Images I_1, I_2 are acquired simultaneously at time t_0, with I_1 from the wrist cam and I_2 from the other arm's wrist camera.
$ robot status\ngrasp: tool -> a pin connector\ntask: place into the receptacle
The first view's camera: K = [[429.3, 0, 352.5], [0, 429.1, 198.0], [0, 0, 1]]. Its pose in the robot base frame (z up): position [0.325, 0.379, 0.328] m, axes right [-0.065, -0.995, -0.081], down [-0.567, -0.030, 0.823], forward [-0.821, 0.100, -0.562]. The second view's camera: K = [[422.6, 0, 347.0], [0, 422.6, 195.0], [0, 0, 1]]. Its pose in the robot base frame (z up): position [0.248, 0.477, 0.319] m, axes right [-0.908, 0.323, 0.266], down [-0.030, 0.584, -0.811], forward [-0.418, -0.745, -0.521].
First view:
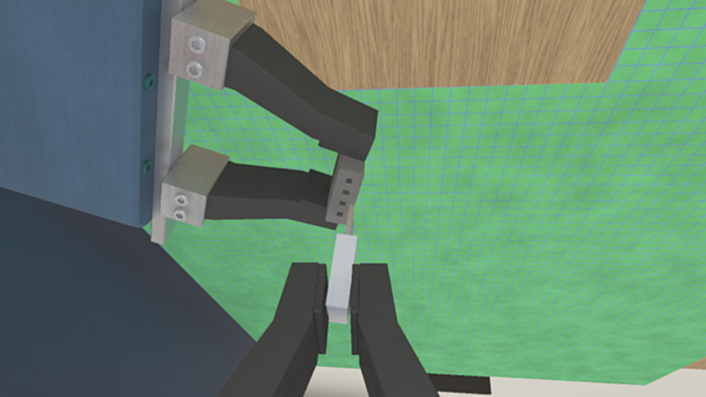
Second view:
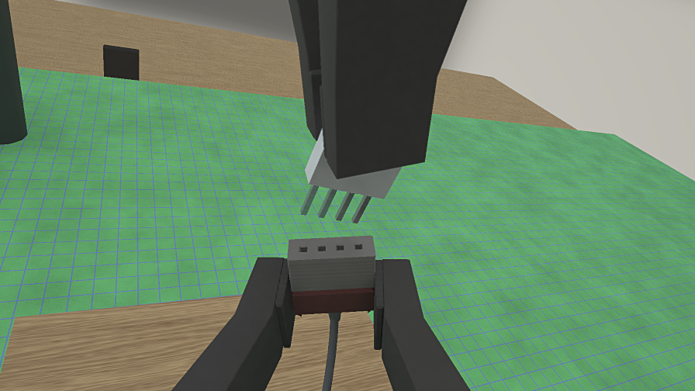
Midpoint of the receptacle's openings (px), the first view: [344, 198]
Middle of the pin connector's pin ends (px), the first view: [351, 215]
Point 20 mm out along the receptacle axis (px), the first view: [340, 239]
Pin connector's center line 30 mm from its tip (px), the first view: [338, 305]
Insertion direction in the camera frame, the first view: [0.03, -0.63, 0.77]
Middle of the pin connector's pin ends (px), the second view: [329, 217]
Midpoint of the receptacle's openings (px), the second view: [331, 247]
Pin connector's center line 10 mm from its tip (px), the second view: [343, 188]
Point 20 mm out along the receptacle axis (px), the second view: [328, 187]
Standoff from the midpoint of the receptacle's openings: 8.2 mm
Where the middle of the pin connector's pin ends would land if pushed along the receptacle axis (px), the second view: [330, 240]
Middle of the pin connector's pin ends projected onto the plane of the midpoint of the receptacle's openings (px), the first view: [352, 200]
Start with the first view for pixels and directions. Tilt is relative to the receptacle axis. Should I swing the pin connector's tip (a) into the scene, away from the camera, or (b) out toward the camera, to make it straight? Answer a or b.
a
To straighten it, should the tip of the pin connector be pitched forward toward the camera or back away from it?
The tip should be pitched back away from the camera.
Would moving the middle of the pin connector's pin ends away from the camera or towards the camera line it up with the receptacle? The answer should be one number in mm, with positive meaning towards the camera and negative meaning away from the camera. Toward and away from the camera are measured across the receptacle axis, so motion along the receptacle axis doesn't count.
0.4
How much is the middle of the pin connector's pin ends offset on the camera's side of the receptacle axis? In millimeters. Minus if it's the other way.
-0.4
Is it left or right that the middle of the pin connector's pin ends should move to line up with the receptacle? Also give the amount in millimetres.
Left, 3.0 mm
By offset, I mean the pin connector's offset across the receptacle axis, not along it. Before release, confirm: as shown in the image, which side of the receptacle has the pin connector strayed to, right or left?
Right
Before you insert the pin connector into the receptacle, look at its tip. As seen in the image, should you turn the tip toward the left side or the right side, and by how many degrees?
The left side, 4 degrees
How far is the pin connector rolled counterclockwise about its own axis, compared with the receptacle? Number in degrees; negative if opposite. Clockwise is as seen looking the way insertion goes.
11
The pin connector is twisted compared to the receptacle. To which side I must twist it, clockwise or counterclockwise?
Clockwise
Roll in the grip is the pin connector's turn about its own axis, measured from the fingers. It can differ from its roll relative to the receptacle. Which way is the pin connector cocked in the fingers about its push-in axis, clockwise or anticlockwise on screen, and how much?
clockwise, 2°
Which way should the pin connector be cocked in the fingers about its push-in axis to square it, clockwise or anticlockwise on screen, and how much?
anticlockwise, 2°
